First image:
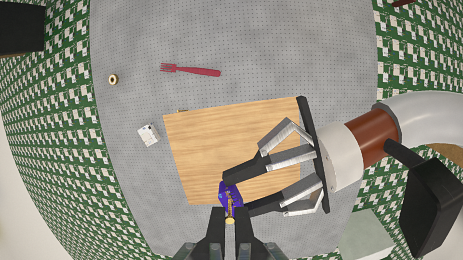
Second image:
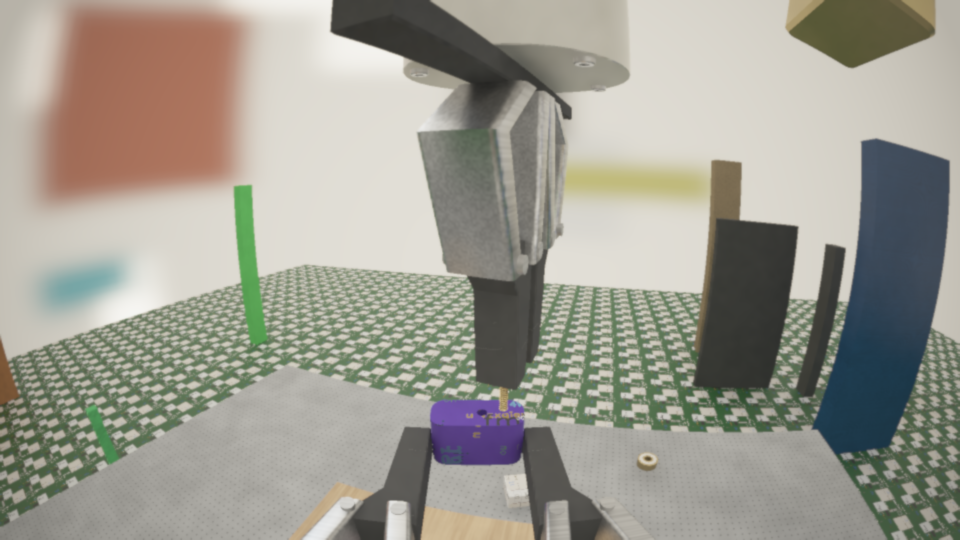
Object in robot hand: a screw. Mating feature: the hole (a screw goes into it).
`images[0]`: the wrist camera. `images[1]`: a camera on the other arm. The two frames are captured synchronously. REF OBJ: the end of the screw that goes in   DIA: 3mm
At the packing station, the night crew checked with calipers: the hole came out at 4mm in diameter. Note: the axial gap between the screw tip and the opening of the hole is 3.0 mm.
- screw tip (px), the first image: [229, 199]
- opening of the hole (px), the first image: [230, 204]
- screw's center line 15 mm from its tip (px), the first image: [229, 211]
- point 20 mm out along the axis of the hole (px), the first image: [231, 219]
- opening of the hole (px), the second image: [482, 412]
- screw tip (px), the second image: [503, 409]
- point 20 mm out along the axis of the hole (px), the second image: [482, 366]
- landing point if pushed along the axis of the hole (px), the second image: [502, 415]
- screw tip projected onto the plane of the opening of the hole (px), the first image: [229, 197]
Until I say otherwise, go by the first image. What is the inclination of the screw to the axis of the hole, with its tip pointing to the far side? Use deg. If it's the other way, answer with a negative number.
0
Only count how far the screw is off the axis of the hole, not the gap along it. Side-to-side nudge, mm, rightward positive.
1.0 mm
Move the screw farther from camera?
Yes
